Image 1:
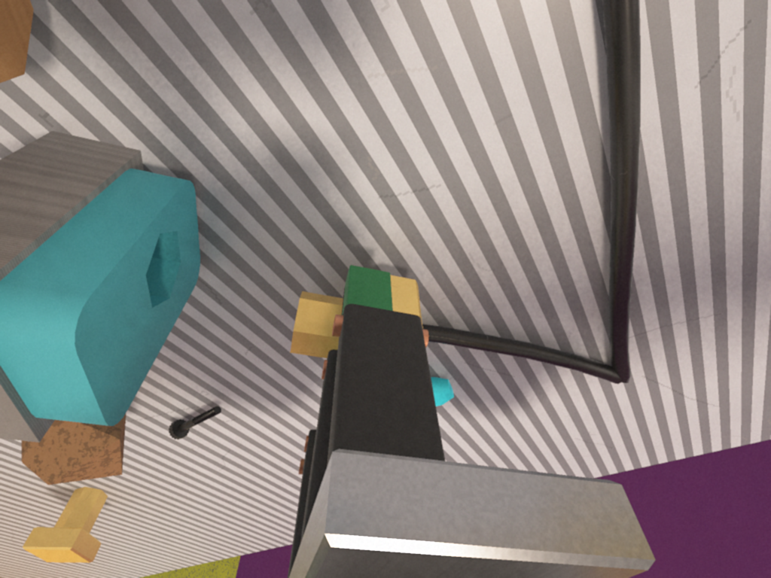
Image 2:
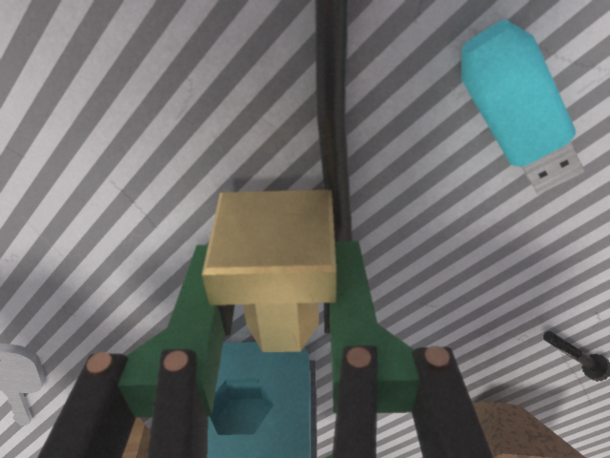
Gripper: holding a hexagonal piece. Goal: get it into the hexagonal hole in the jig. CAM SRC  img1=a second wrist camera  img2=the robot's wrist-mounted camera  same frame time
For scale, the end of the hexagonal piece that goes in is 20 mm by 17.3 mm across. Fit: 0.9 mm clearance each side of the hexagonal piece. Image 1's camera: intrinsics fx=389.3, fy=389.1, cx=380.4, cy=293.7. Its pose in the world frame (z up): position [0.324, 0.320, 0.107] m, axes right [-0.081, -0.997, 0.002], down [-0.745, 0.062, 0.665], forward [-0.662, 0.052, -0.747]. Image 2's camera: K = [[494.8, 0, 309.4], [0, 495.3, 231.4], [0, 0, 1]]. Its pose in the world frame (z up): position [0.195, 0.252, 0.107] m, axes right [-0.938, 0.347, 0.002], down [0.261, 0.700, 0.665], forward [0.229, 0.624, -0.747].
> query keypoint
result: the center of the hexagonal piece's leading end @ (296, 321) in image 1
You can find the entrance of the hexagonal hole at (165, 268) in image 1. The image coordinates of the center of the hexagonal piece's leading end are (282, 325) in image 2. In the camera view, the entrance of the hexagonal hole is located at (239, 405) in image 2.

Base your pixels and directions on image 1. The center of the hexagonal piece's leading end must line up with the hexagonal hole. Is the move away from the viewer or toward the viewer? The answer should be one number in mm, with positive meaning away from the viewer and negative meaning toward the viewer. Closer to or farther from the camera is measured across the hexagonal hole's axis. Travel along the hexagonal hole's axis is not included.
-14
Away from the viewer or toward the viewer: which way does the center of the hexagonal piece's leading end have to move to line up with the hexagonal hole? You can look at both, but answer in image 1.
toward
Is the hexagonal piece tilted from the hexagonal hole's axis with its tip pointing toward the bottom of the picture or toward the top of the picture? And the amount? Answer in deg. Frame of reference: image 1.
0.0 degrees
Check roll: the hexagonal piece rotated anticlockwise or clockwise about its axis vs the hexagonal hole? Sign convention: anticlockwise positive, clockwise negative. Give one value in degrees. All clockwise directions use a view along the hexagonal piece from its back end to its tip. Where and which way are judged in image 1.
0.0
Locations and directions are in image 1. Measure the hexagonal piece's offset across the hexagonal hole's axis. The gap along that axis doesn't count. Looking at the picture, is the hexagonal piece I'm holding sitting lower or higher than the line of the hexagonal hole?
lower
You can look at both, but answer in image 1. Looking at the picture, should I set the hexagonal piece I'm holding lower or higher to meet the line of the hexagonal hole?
higher
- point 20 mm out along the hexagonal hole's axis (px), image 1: (243, 282)
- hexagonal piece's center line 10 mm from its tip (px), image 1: (328, 326)
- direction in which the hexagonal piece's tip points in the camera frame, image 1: [-0.97, -0.18, -0.16]
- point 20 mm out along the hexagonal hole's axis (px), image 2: (230, 370)
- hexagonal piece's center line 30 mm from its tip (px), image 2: (274, 246)
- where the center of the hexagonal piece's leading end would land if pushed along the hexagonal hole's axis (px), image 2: (290, 393)
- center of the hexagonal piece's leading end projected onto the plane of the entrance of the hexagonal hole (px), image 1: (177, 301)
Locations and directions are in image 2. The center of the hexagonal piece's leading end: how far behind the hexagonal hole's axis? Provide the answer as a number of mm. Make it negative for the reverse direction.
0
